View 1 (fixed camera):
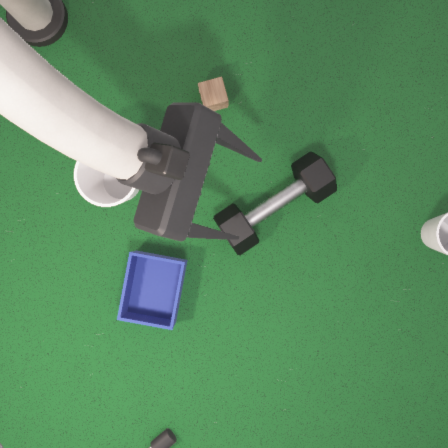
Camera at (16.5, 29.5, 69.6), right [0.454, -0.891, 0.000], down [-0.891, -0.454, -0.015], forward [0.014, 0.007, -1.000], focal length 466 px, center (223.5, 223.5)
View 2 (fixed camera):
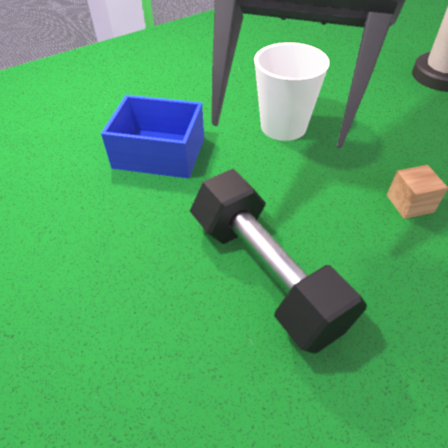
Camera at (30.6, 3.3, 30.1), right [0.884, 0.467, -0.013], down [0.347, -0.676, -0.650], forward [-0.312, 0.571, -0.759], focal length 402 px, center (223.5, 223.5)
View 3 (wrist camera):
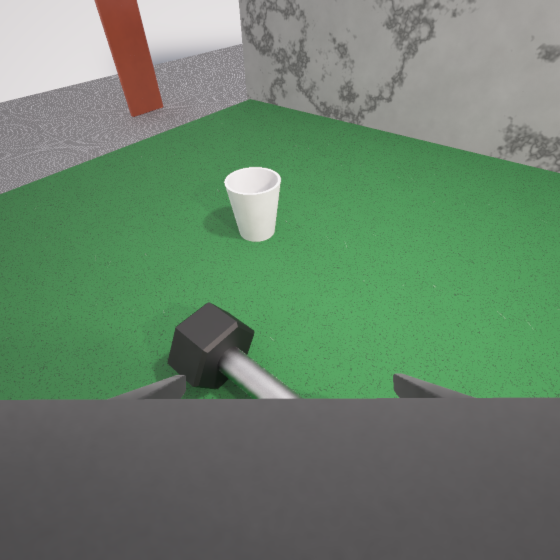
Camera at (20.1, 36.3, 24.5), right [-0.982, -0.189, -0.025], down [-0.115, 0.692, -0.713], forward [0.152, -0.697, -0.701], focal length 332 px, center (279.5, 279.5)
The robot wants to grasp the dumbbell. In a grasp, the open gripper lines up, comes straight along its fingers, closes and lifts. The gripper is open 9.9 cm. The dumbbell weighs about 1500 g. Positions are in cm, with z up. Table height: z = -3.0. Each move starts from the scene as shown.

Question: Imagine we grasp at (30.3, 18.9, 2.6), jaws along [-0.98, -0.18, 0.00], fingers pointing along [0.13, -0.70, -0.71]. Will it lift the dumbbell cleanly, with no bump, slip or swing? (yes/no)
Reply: no

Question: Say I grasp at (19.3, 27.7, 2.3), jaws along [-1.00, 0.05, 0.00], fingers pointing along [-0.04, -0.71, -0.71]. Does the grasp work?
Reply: No.
